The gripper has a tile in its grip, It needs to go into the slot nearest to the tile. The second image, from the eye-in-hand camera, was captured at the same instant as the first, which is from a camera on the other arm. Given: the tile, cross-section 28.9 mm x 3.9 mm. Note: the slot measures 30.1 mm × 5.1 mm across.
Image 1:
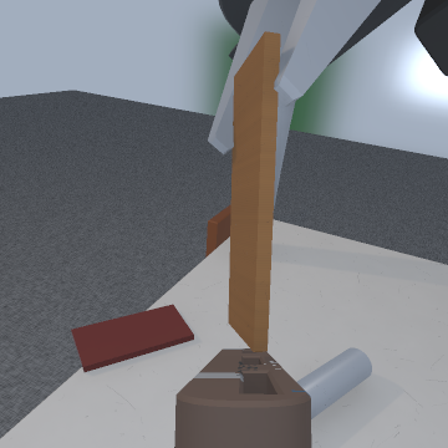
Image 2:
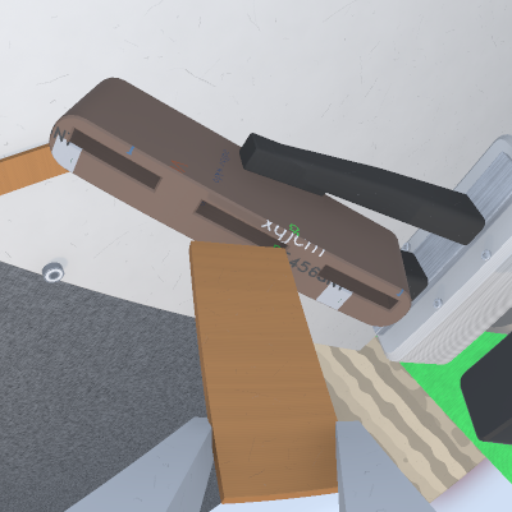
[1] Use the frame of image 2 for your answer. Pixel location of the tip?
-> [237, 248]
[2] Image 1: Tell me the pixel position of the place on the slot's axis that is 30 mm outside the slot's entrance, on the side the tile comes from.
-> [252, 259]
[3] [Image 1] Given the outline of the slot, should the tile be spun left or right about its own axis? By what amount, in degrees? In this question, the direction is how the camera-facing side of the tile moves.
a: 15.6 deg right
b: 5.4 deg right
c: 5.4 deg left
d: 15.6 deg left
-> d
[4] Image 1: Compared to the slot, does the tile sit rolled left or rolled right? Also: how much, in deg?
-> 15.6 deg right
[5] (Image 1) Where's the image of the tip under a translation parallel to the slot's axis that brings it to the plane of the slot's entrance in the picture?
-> [245, 359]
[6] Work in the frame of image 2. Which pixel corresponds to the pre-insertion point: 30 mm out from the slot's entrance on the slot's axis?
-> [228, 296]
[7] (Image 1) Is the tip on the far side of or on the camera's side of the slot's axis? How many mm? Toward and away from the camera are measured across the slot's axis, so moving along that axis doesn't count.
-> 0.6 mm to the camera's side
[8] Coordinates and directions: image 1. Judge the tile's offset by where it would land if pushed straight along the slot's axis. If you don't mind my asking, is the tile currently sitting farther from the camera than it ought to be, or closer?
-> closer
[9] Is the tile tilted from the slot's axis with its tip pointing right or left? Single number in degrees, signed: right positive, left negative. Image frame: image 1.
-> -1.6
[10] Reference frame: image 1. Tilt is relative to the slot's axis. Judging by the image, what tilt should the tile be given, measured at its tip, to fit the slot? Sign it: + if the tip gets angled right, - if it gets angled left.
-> 1.6°
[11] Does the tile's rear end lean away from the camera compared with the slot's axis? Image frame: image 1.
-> No
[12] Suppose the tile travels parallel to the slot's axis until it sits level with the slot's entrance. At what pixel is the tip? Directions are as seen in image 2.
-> [240, 235]
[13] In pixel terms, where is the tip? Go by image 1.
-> [245, 336]
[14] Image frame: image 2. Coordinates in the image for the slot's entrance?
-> [241, 230]
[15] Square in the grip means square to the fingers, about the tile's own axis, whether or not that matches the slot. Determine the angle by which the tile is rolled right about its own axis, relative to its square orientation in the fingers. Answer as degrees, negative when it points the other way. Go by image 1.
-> -18.4
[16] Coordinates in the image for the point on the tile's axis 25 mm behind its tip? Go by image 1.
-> [248, 251]
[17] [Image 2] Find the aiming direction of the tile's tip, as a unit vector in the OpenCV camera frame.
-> [-0.24, -0.56, 0.79]
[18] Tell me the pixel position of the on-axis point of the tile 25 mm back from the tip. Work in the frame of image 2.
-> [250, 313]
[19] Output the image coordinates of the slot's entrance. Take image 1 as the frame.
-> [252, 359]
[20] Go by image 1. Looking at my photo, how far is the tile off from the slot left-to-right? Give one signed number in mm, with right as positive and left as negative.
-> -2.0 mm
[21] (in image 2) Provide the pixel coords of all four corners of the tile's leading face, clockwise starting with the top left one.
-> [190, 239], [284, 247], [281, 256], [188, 249]
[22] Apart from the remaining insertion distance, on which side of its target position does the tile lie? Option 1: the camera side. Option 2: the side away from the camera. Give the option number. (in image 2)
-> 2
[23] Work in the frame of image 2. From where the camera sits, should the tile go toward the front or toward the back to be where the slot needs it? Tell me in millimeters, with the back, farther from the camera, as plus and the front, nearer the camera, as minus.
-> -2.1 mm
